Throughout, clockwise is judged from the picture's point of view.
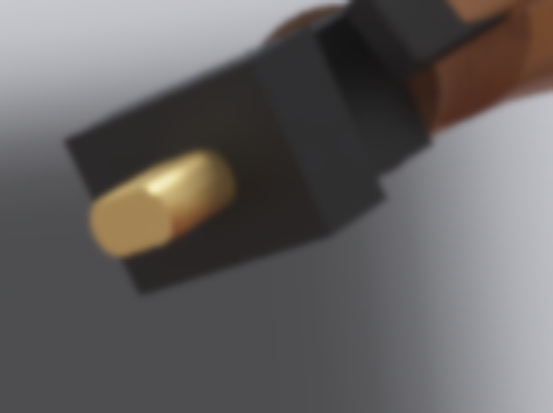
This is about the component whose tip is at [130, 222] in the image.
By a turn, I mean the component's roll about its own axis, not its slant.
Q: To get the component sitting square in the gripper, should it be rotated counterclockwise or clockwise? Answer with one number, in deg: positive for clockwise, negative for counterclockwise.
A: -18
